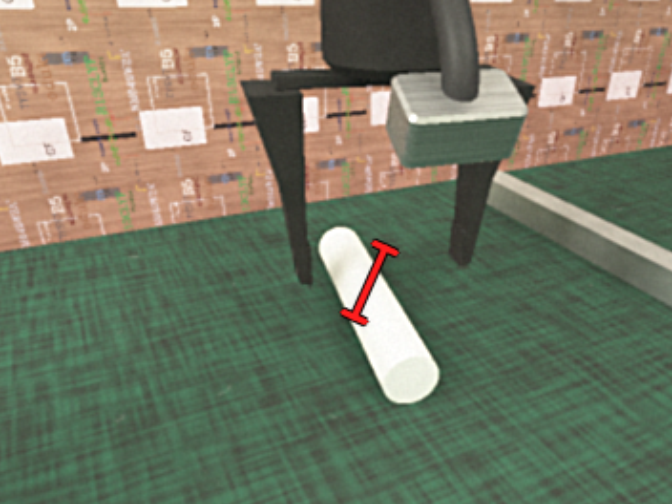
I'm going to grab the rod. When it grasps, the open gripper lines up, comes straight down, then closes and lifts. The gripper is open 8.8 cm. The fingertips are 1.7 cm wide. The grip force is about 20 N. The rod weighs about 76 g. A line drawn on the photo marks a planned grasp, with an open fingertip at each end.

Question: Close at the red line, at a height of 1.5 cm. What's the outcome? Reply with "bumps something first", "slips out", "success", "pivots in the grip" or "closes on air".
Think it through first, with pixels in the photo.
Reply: Open fingertips: (354, 316) and (385, 248)
Way in: a finger hits the rod at (369, 302).
Answer: bumps something first
